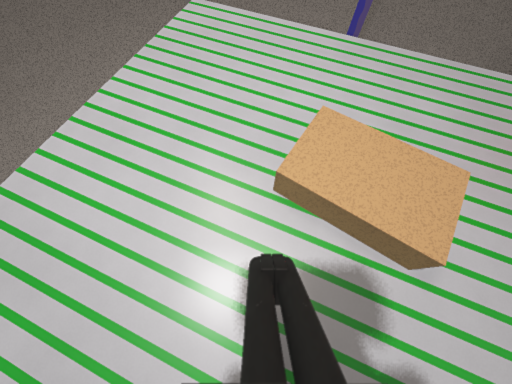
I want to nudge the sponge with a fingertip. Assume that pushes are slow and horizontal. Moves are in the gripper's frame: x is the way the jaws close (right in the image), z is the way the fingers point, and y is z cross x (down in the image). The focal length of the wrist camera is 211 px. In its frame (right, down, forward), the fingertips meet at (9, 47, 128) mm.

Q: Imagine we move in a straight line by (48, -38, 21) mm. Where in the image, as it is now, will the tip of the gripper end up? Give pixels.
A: (338, 202)

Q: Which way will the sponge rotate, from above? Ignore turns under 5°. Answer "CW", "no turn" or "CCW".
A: no turn
